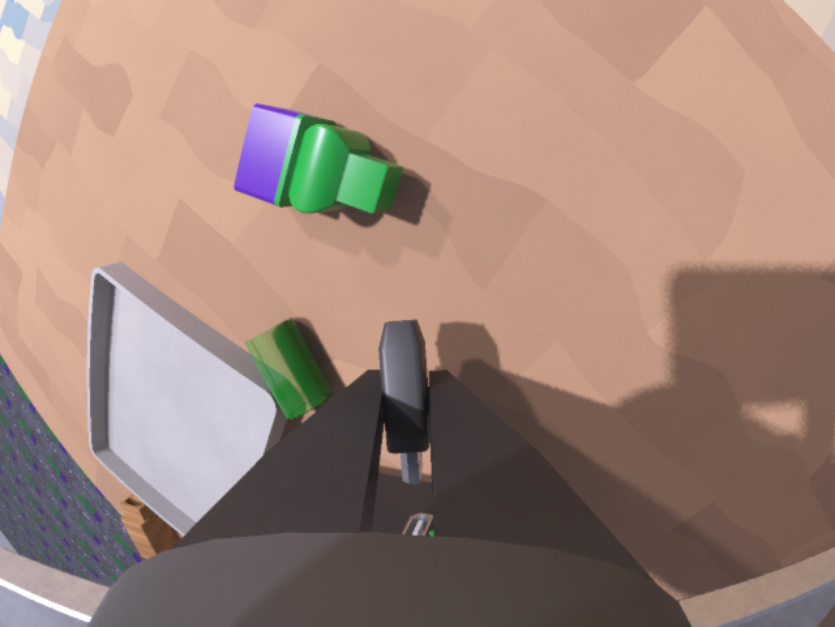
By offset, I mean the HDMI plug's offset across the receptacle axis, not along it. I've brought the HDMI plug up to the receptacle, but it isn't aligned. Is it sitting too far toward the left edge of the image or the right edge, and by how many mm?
The left edge, 0.6 mm

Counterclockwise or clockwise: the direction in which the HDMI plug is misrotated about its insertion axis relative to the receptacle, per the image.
counterclockwise

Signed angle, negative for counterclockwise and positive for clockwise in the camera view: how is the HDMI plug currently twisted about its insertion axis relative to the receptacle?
-14°

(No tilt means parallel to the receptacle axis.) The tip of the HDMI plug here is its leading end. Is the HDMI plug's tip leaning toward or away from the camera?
It's leaning toward the camera.

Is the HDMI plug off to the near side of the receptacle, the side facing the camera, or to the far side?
near

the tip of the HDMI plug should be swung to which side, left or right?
left
